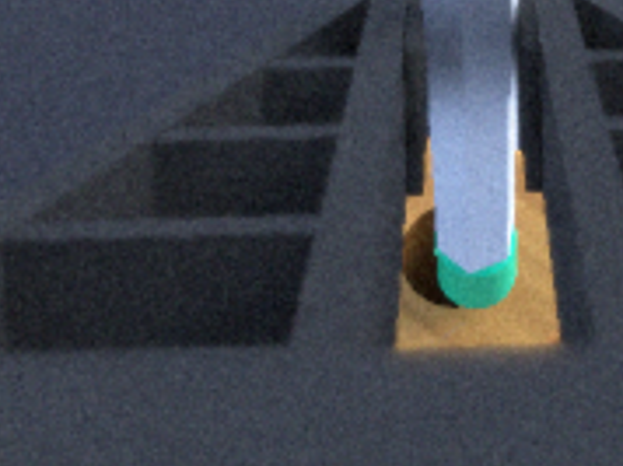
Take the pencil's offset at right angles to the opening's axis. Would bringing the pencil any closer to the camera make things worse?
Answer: Yes
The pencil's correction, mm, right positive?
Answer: -2.0 mm
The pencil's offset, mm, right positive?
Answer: 2.0 mm
